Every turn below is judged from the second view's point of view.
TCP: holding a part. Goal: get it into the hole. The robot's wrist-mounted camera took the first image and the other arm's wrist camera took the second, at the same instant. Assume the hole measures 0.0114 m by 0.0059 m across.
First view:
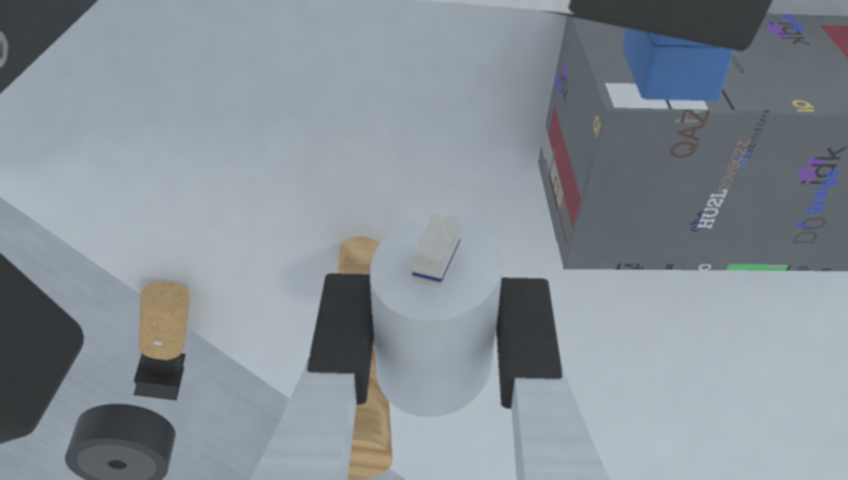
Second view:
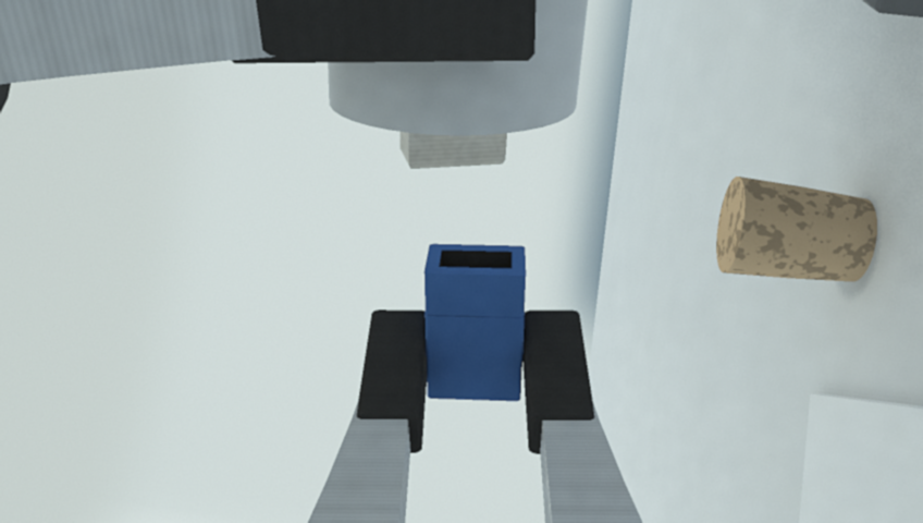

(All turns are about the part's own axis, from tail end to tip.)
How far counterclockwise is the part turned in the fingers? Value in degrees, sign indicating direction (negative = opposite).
17.2
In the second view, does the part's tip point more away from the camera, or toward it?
Away
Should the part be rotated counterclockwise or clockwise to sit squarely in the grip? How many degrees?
Clockwise, 17.2°
